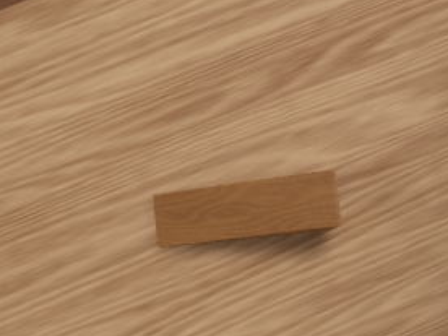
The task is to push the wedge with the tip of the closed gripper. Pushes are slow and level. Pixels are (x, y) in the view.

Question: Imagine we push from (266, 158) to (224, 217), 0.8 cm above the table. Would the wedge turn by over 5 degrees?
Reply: Yes
